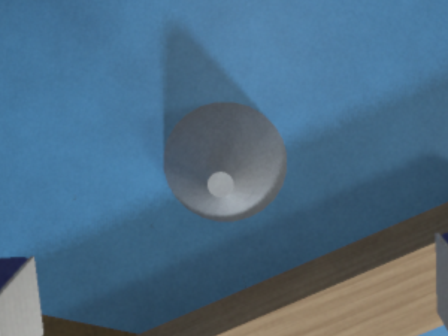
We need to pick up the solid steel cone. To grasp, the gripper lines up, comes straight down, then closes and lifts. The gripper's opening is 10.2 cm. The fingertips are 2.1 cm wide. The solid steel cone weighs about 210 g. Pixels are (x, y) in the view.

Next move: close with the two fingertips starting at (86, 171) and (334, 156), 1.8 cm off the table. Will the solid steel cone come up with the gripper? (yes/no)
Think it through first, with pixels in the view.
Way in: clear.
The fingers overlap it by 1.0 cm from their tips.
They meet a corner or a slope.
That's too steep for friction to hold.
Answer: no
